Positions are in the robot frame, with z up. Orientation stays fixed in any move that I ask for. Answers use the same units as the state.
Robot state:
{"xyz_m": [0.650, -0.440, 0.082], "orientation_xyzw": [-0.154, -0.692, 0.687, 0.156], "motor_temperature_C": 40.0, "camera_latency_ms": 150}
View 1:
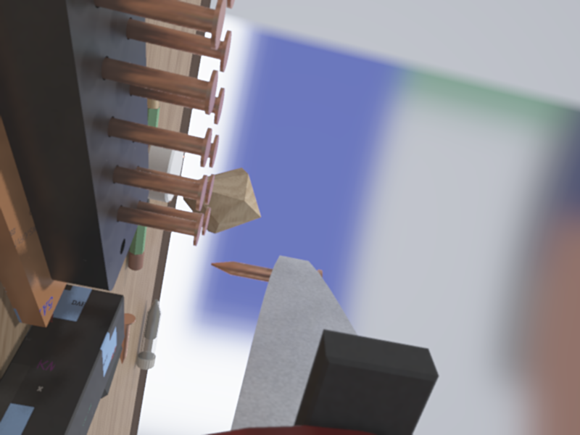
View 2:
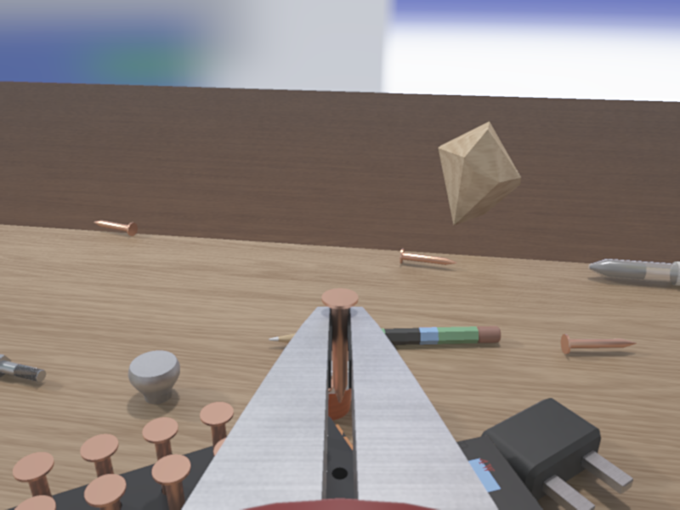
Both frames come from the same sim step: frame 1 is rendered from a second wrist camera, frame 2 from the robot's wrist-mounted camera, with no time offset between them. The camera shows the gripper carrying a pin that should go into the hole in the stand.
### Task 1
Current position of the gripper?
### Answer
[0.650, -0.440, 0.082]
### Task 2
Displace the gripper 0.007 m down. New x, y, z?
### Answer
[0.650, -0.440, 0.075]
